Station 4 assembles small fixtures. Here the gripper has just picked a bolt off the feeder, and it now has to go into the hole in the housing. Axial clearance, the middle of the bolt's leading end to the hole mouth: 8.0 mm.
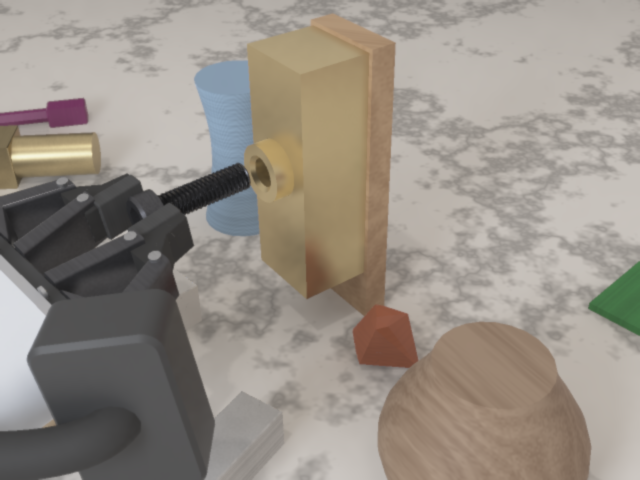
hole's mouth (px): x=260, y=173
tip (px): x=243, y=175
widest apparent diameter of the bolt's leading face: 28 px
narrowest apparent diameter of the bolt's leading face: 12 px
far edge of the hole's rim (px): x=253, y=176
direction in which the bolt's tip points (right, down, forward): [0.79, -0.38, 0.47]
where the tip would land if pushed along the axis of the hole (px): x=259, y=169
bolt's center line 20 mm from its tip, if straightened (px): x=200, y=191
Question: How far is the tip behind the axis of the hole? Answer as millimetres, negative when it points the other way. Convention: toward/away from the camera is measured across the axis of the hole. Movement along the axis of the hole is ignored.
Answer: -1.3
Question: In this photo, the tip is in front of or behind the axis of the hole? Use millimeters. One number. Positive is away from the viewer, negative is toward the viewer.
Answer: -1.3
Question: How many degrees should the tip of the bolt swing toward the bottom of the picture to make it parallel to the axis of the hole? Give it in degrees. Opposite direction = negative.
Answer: 2
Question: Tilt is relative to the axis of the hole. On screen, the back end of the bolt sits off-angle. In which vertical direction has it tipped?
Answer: Down
